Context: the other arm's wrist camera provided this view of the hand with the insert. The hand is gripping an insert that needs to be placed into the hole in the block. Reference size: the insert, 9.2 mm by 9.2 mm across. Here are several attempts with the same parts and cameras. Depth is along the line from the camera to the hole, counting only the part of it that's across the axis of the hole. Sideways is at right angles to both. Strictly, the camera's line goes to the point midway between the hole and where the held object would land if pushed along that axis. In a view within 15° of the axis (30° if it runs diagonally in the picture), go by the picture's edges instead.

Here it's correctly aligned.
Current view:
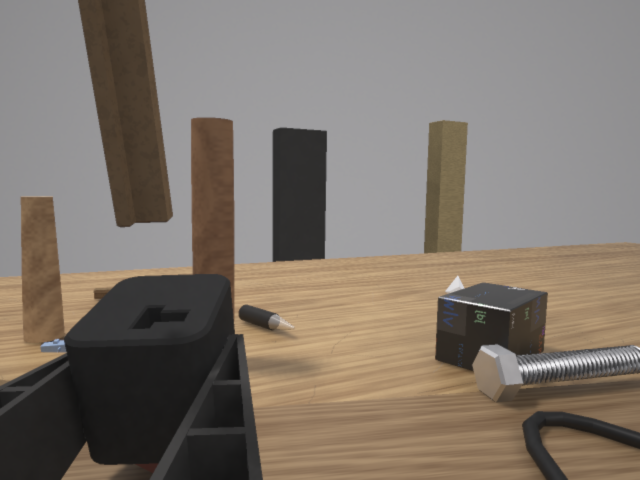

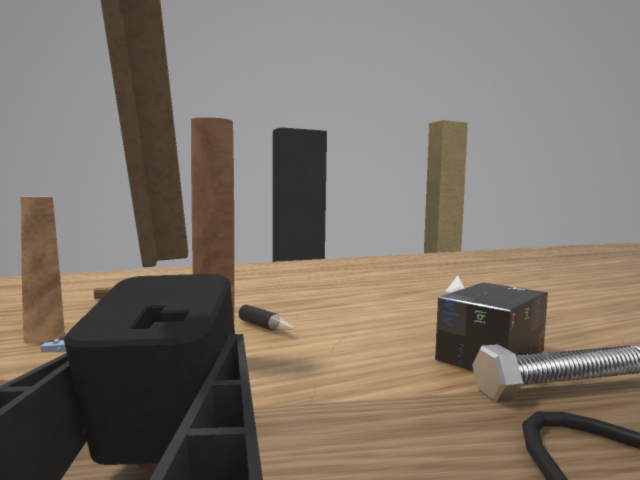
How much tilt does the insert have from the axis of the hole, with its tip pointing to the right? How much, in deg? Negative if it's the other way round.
0
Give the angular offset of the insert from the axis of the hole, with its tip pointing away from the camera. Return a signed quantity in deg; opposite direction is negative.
5
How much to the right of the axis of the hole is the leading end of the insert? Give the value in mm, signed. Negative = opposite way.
2.6
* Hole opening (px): (162, 315)
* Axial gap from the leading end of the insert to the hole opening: 12.2 mm

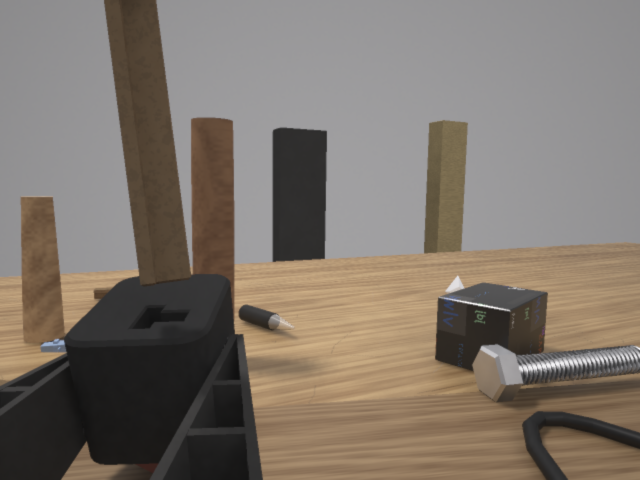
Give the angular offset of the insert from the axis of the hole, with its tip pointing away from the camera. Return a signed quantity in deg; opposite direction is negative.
-18
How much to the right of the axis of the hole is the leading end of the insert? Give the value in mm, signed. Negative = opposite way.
2.1
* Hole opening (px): (162, 315)
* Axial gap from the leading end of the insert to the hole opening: 9.7 mm

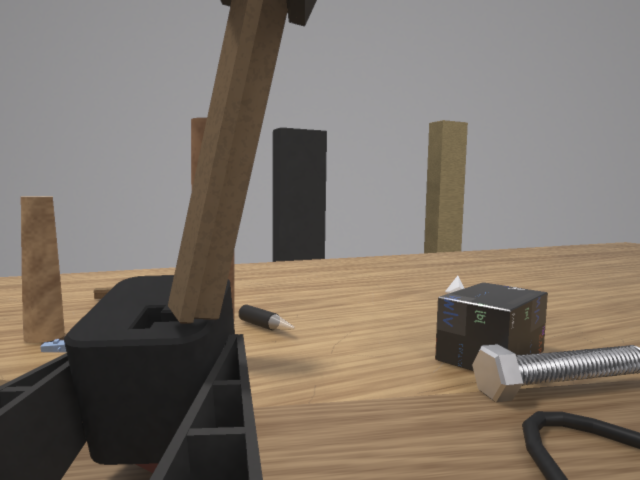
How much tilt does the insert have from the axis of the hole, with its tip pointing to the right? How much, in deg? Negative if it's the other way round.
-18
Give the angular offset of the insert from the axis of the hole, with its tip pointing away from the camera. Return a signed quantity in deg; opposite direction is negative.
-6
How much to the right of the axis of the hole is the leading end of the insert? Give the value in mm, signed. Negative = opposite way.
6.5
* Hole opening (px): (162, 315)
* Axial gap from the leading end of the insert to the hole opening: 2.1 mm

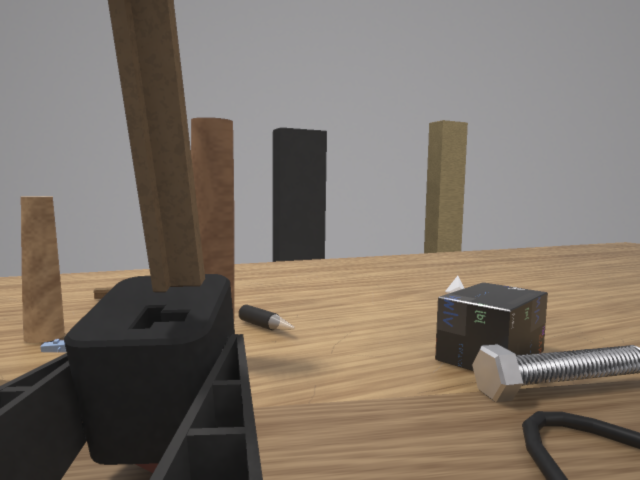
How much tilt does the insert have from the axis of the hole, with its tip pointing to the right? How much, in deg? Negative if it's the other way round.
0
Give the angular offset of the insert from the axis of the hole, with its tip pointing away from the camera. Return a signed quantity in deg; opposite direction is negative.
1
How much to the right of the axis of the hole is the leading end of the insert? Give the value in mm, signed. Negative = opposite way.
4.9
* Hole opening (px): (162, 315)
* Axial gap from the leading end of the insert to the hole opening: 7.5 mm

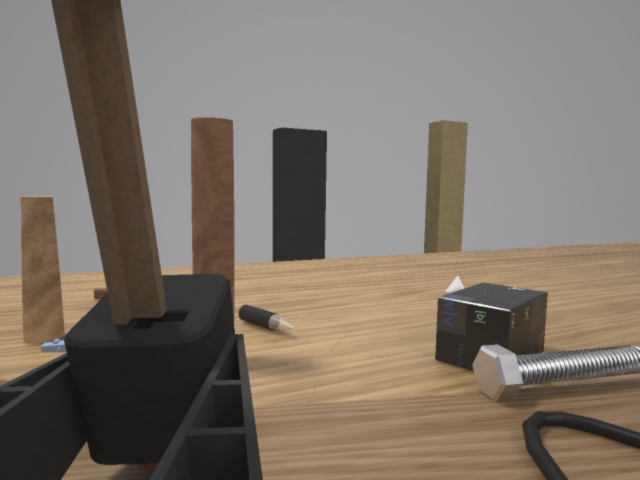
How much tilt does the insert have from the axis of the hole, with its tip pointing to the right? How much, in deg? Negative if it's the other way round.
0
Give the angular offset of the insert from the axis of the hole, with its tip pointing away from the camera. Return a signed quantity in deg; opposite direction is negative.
0
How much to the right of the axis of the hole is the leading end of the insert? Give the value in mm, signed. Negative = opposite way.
-3.8
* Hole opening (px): (162, 315)
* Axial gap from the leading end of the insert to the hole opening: 0.2 mm

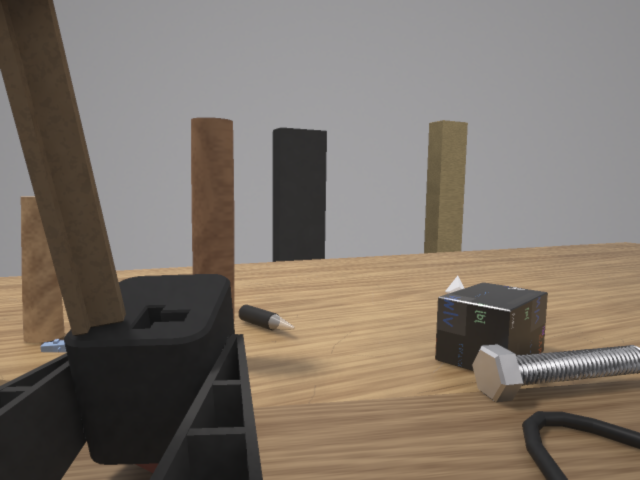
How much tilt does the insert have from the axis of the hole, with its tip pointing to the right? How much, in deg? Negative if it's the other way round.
3
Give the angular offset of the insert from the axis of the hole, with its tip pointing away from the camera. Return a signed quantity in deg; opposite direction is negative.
-4
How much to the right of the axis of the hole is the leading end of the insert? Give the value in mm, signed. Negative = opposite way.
-12.1
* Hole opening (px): (162, 315)
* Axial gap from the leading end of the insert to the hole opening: 0.6 mm

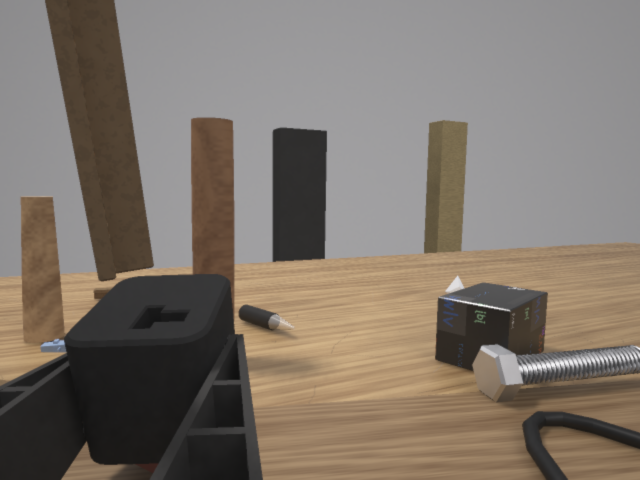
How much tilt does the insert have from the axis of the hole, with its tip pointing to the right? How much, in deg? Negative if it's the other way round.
0
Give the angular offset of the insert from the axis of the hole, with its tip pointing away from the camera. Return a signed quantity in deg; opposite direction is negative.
0
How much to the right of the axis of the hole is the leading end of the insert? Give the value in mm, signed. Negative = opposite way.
-5.2
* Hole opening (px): (162, 315)
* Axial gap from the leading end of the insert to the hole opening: 16.3 mm
